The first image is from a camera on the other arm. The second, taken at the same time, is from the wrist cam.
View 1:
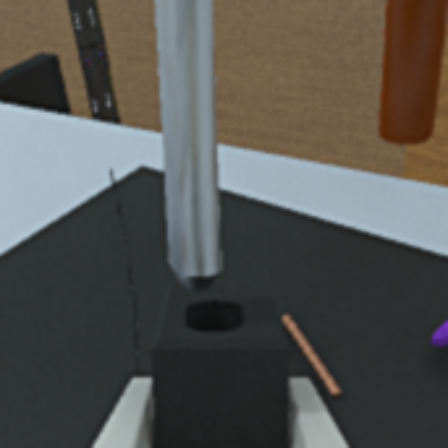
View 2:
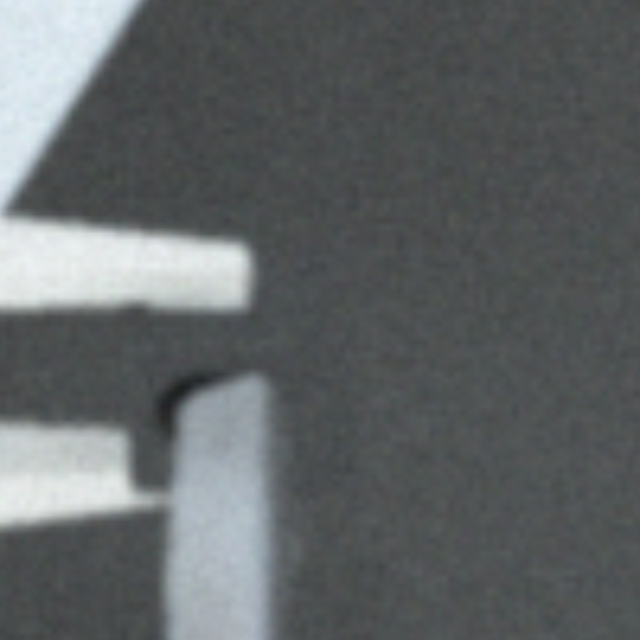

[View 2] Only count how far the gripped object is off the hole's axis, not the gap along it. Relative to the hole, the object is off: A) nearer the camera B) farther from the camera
A
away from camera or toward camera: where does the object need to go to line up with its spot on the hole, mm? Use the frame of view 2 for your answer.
away from camera, 4 mm
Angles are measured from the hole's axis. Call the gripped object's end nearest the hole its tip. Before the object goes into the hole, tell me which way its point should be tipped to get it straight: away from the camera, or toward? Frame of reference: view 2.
Toward
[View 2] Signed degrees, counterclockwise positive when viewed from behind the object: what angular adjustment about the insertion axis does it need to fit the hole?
-19.7
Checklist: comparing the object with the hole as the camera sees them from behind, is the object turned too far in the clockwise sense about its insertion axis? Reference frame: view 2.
No
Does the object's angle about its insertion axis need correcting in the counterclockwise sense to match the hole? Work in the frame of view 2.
No.
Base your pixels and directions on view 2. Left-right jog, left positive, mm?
2 mm
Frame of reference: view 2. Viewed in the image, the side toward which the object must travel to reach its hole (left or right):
Left
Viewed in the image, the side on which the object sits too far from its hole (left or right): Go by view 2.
Right
